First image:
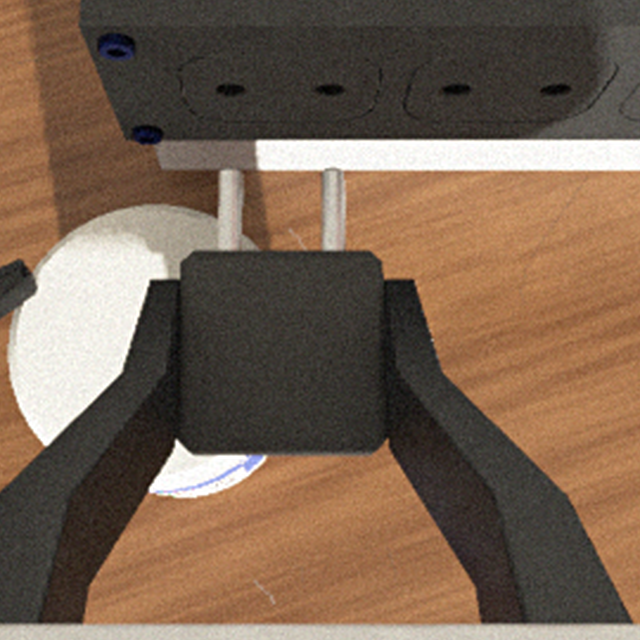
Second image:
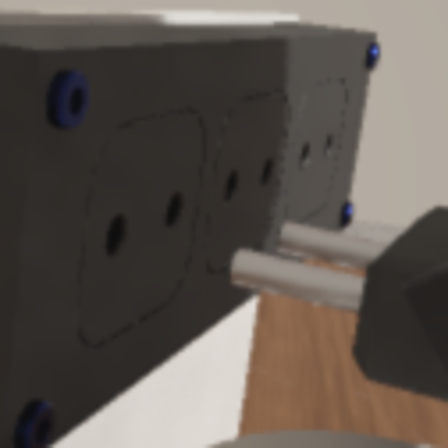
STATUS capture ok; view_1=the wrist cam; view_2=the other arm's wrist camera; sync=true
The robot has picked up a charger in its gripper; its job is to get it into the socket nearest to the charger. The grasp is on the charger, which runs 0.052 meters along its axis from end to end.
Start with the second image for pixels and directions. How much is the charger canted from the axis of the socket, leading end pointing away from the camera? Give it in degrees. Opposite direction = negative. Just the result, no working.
0
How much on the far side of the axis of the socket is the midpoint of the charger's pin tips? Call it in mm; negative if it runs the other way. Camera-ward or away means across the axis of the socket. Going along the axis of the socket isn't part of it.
0.4
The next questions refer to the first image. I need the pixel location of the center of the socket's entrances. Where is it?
(280, 90)
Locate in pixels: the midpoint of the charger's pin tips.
(281, 170)
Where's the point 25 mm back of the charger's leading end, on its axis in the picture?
(281, 300)
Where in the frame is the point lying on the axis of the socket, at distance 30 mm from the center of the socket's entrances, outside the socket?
(279, 241)
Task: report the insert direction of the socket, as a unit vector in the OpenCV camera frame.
[0.00, -0.96, 0.26]
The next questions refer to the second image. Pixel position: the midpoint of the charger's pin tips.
(258, 249)
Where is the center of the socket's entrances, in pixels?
(147, 222)
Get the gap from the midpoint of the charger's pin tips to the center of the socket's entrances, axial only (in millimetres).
16.2
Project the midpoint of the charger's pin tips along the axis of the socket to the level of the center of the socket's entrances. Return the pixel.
(147, 224)
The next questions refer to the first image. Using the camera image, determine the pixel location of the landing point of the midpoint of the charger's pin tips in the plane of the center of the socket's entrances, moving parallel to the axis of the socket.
(281, 91)
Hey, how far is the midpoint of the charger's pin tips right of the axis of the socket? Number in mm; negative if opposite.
0.3
